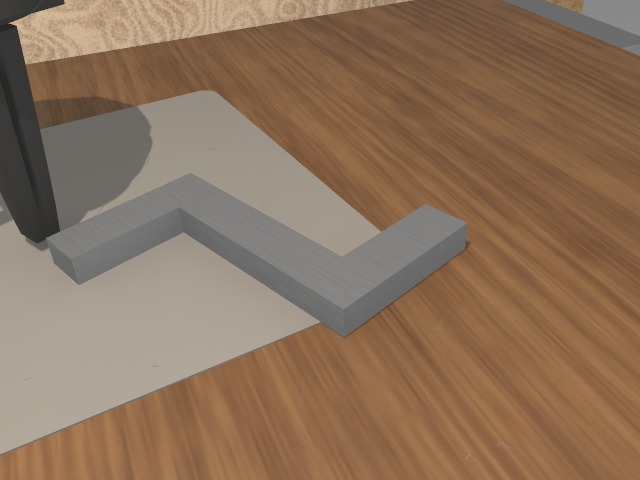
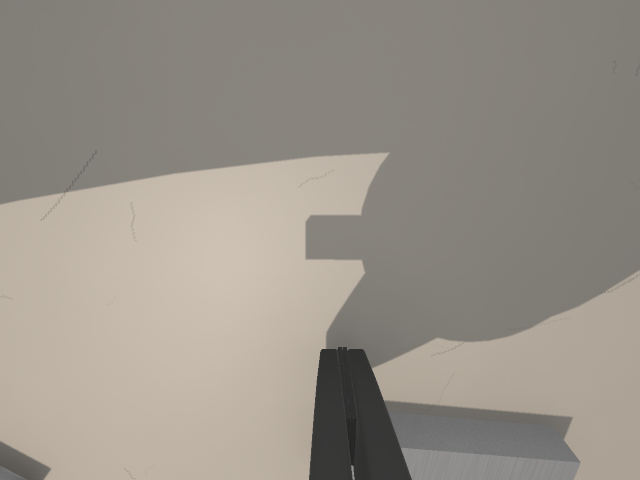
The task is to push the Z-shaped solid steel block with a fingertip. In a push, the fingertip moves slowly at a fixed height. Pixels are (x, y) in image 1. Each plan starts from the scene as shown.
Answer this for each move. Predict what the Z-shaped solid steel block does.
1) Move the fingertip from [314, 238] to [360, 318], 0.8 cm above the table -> It slides, and turns clockwise by about 20° (seen from above).
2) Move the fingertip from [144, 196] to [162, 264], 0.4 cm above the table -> It slides, and turns counterclockwise by about 20° (seen from above).
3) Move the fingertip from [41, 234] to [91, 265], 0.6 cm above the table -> It slides, and turns counterclockwise by about 10° (seen from above).
